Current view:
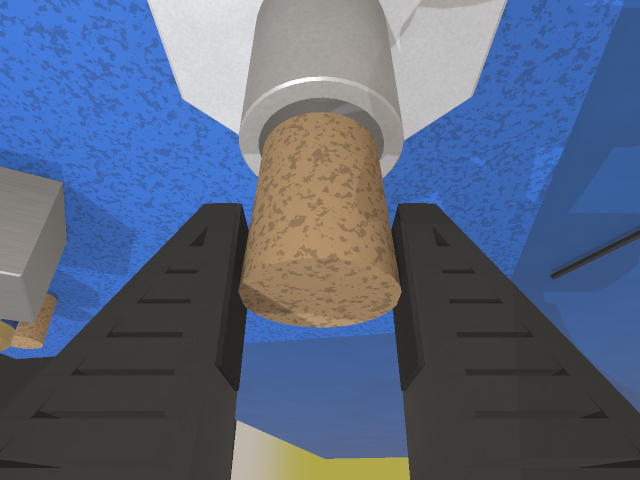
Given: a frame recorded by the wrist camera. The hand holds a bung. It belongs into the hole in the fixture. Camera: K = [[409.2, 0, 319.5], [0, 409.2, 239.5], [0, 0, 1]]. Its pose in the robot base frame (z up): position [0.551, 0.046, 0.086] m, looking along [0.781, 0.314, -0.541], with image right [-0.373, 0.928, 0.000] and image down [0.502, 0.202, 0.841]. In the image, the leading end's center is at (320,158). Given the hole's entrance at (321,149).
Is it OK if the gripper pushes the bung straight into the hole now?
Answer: Yes. It's lined up and straight, so guide it straight in.
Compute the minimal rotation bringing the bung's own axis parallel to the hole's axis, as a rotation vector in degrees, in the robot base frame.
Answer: [0, 0, 0]
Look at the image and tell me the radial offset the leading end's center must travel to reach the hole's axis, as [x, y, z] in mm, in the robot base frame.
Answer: [-0.1, 0.1, 0.0]
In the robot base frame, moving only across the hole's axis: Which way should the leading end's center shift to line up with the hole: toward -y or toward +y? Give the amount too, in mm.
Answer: 0.1 mm +y
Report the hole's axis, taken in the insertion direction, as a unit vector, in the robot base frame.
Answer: [0.00, 0.00, -1.00]
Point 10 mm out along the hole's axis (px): (321,194)
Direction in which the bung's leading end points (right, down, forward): [0.00, -0.84, 0.54]
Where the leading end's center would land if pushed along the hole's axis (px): (320,149)
